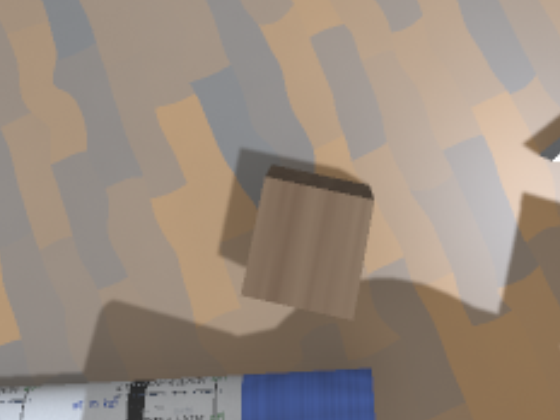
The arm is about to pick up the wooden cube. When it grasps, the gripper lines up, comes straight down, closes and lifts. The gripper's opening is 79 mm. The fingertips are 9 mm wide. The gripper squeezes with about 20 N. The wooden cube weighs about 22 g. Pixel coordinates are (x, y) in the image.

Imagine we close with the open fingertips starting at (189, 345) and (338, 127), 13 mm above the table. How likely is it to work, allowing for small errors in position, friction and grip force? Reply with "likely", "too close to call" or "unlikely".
too close to call
